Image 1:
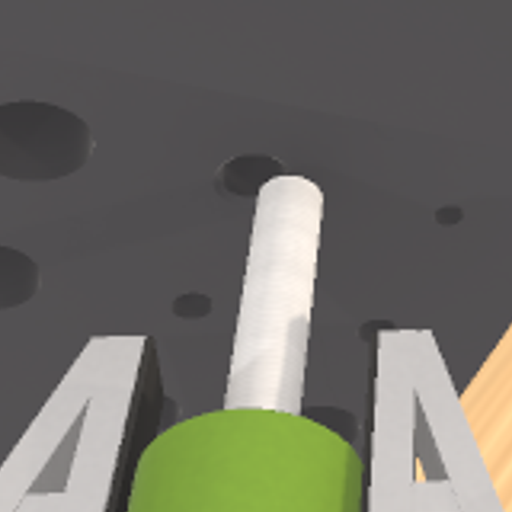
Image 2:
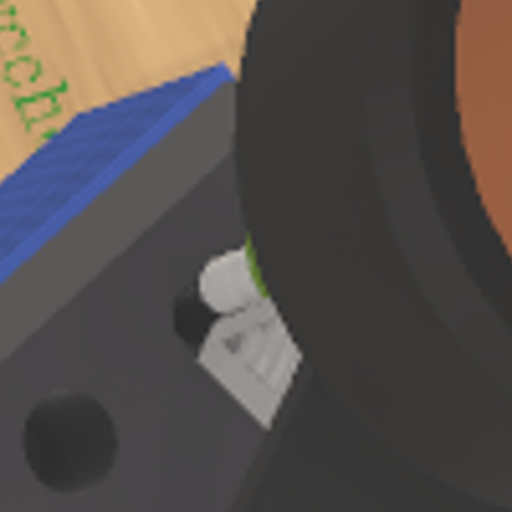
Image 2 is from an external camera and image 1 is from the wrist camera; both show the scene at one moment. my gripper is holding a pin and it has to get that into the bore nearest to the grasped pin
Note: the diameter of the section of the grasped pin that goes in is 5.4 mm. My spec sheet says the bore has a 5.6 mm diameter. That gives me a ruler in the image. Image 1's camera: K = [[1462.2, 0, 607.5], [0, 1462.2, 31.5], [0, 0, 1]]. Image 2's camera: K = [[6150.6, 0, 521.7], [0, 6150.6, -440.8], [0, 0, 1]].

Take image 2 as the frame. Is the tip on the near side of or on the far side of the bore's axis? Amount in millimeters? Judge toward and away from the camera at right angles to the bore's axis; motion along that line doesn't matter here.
far side, 2 mm
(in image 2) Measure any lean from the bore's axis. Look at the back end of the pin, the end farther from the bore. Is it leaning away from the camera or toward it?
Toward it
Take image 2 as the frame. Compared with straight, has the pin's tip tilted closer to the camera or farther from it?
Farther from the camera.
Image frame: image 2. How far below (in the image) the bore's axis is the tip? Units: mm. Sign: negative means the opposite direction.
-2
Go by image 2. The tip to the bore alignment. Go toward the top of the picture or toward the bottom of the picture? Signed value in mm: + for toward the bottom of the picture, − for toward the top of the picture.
2
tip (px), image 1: (290, 199)
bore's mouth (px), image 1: (253, 181)
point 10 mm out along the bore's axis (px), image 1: (254, 274)
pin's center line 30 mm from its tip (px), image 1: (250, 494)
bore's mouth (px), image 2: (203, 318)
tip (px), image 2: (227, 285)
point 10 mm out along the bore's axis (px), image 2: (254, 304)
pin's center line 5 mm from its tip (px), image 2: (244, 279)
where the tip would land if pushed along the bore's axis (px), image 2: (215, 289)
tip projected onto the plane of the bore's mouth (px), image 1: (289, 177)
